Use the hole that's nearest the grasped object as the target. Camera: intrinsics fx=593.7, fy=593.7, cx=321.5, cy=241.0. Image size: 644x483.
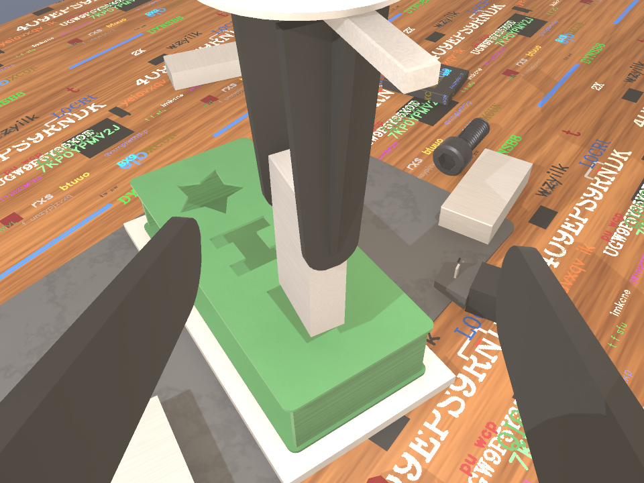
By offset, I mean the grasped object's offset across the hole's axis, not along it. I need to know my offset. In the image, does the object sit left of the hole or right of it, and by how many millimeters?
Right of it, 3.7 mm

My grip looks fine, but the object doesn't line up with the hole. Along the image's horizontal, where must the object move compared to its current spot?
To the left of it.

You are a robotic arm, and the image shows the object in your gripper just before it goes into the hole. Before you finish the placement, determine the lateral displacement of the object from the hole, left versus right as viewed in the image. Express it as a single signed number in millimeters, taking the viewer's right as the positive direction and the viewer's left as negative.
+3.7 mm

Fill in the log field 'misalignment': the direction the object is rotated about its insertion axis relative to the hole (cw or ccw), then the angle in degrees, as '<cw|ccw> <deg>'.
cw 7

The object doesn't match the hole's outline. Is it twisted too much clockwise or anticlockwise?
clockwise

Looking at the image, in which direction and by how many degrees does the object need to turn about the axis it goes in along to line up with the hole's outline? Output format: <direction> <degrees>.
counterclockwise 7

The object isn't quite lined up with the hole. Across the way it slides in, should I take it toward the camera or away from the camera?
away

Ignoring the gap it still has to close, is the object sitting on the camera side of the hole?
Yes
